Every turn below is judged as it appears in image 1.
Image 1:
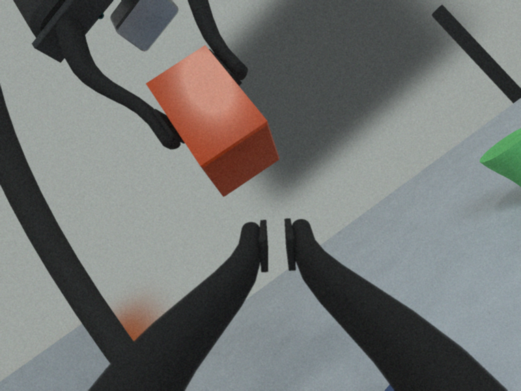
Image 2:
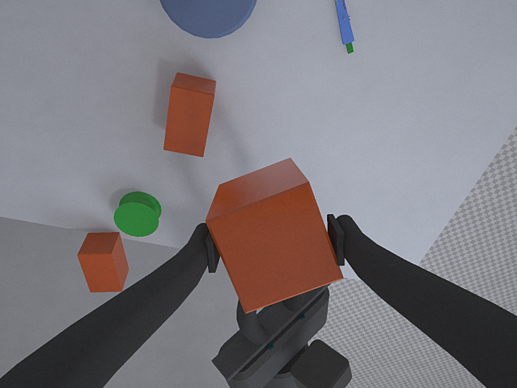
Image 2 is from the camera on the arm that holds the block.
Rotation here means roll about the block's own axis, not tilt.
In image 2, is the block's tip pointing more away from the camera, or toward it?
away
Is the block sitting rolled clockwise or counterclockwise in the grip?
clockwise
